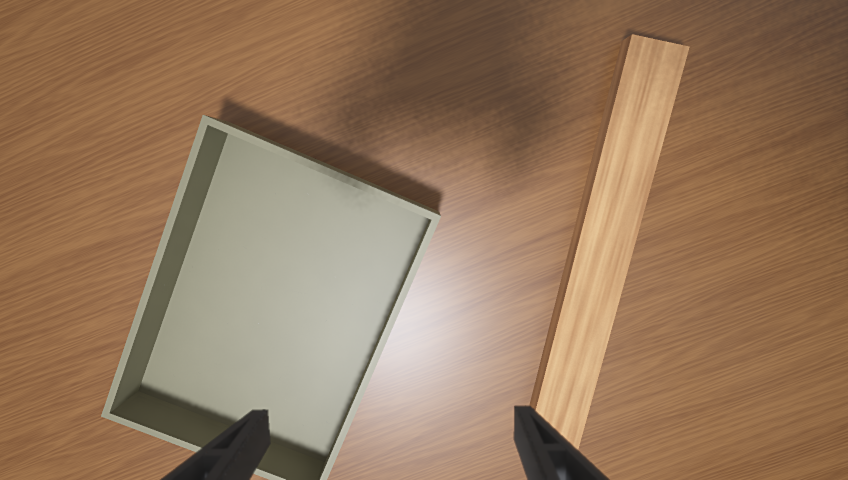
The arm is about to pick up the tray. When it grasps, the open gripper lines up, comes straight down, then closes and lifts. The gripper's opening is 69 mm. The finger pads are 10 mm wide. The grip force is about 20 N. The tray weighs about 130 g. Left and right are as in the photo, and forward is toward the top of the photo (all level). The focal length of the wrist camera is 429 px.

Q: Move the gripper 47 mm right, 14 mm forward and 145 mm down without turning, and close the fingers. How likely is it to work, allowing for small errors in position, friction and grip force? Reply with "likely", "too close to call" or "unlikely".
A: unlikely
